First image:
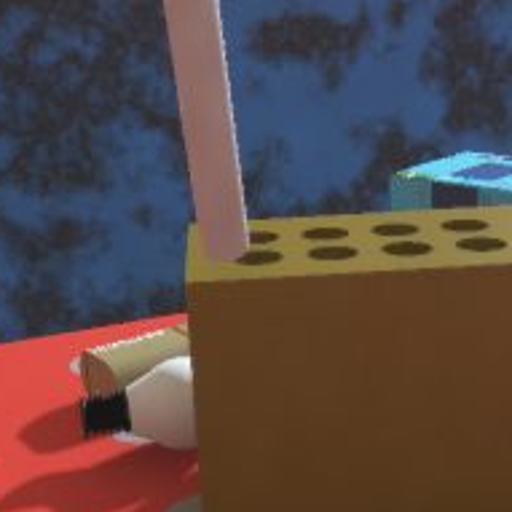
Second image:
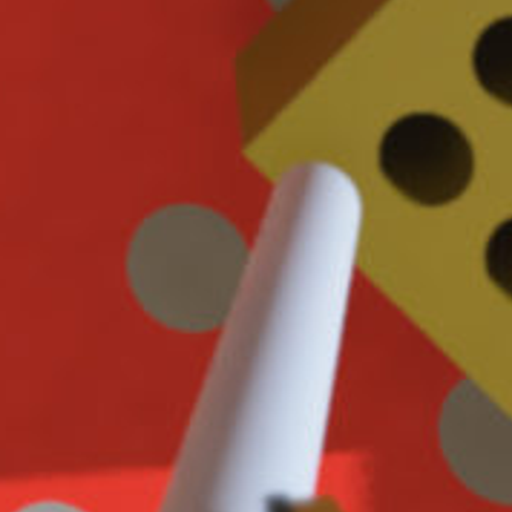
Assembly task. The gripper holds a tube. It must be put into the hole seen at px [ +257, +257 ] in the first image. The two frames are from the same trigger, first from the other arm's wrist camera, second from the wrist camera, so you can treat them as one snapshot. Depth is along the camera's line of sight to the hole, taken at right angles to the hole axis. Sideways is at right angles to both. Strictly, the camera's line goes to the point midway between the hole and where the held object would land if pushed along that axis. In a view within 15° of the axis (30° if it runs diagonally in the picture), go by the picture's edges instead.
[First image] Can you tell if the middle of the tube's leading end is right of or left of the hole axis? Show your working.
Leading end at [226, 251], hole at [257, 257]
Gap along the axis ≈ 5.0 mm
Pushed straight in, it lands at [227, 275]
Its miss has a component of 30.9 px left
Scale that way ≈ 4.87 px/mm
Offset = 30.9 / 4.87 = 6.3 mm
=> left
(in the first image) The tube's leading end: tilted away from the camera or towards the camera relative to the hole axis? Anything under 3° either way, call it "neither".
away
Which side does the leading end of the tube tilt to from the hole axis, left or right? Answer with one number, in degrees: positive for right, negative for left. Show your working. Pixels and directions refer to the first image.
Leading end at [226, 251]
30 mm back along its center line: [205, 106]
If it were straight, that would be at [216, 100]
The difference has a component of 11.1 px left
At about 5.33 px/mm, that's 11.1 / 5.33 = 2.1 mm
Its back end leans asin(2.1 / 30) = 4° that way, so its leading end points right
=> 4
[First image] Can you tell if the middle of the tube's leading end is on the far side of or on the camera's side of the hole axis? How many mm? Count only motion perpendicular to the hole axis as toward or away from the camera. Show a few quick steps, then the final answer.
The first image: leading end at [226, 251], hole at [257, 257]
The second image: leading end at [316, 201], hole at [426, 159]
Let g be the gap along the axis, d the offset away from the first image's camera, and s the offset to the right in the first image
s ≈ -6.3 mm
In the first image it looks 1.4 mm out along the axis: 0.96 g + 0.28 d = 1.4
In the second image it looks -13.1 mm across the axis (right is positive): 0.97 d + 0.25 s = -13.1
Solving: g = 4.9 mm, d = -11.9 mm
=> 11.9 mm to the camera's side
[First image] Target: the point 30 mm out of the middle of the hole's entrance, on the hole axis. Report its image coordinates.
[250, 114]
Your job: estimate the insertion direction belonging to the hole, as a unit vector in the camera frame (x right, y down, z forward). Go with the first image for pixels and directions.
[0.05, 0.95, 0.32]
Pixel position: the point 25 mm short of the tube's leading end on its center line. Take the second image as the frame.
[294, 288]
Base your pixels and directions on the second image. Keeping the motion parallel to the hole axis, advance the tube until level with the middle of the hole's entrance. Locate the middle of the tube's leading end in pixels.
[313, 189]
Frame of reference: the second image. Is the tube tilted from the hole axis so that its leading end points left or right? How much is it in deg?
10° right
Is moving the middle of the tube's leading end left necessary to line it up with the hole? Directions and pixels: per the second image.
no
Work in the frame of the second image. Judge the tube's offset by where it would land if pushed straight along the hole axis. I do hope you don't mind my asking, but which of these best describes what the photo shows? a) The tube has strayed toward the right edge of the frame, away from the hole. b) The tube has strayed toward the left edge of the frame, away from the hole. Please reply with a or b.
b
